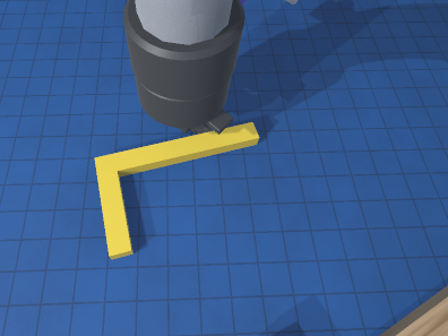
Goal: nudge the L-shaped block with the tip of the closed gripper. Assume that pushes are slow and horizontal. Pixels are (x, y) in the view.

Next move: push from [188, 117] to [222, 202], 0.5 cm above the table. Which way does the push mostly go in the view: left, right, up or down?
down

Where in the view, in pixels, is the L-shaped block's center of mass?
[159, 169]

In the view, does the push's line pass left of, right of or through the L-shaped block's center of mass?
Right of it

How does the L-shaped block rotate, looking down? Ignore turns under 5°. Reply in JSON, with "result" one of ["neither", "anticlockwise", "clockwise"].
{"result": "clockwise"}
